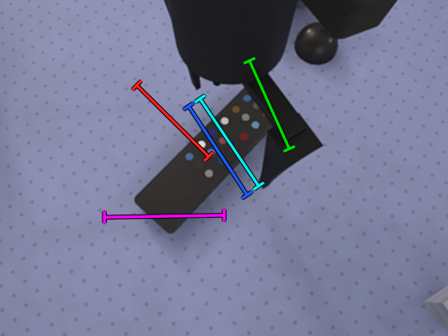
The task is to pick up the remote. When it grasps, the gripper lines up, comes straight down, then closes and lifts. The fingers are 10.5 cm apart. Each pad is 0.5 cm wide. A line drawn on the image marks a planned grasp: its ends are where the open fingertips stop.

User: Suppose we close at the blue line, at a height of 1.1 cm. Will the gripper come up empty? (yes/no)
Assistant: no
